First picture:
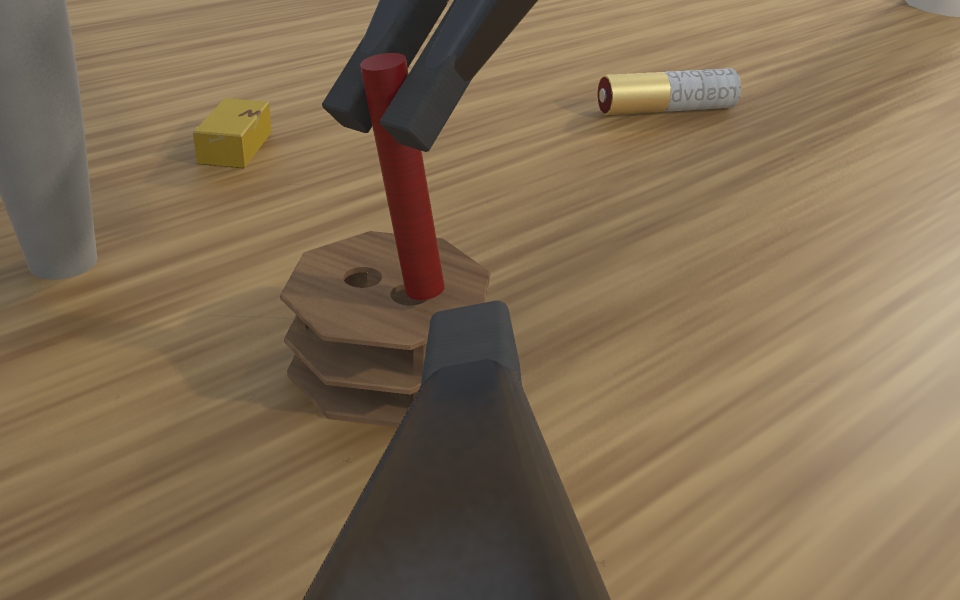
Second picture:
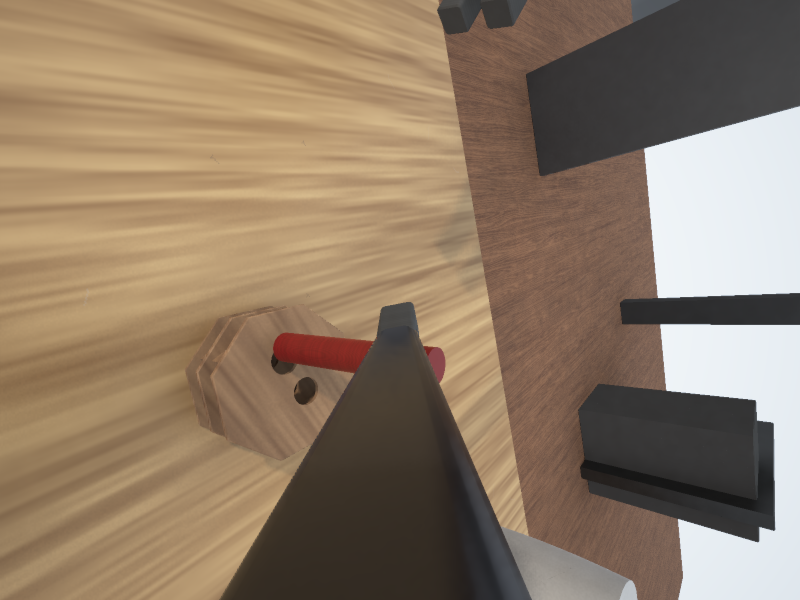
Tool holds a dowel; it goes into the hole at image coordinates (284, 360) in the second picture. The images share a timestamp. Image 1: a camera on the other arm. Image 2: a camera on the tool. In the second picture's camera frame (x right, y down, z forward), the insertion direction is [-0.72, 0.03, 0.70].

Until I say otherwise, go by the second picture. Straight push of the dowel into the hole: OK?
No. Tilt the dowel's tail end 9 degrees closer to the camera, pivoting on its tip. Shift the dowel 4.7 mm down in the image and 3.0 mm farther from the camera. Then push it straight in.
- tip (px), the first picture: (425,288)
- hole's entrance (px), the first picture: (410,294)
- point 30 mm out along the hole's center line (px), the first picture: (410,193)
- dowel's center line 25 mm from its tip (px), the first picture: (409,204)
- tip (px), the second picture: (285,347)
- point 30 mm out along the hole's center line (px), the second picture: (333,367)
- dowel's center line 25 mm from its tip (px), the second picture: (336,353)
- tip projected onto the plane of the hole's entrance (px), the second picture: (279,346)
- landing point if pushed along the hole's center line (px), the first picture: (424,302)
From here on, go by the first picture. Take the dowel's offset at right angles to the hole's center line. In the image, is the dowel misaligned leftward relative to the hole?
No
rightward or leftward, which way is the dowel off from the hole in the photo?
rightward
